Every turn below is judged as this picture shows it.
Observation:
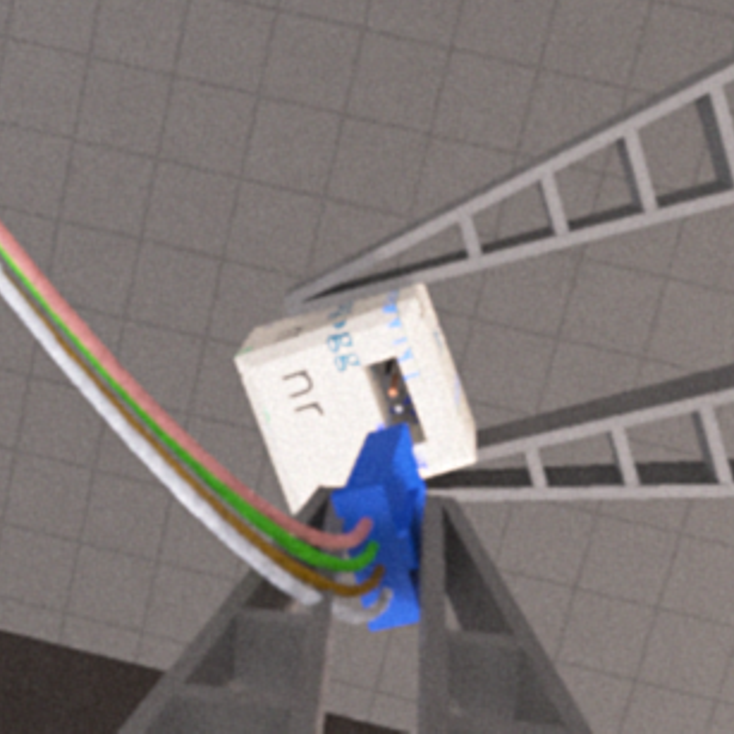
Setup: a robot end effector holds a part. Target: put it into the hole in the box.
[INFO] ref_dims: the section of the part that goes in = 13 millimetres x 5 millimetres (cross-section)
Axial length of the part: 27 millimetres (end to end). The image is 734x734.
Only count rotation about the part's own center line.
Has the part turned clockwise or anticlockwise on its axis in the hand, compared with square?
anticlockwise
